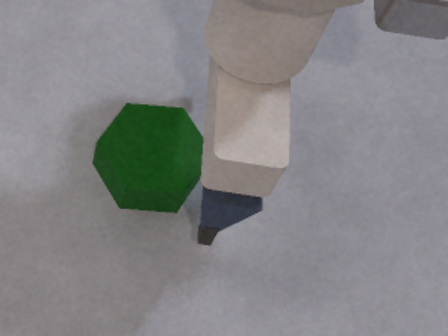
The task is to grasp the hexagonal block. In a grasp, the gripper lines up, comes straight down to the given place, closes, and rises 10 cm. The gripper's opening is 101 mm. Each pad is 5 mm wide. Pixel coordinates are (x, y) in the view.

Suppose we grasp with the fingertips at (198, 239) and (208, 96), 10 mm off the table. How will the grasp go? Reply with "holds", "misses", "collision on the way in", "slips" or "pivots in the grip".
slips
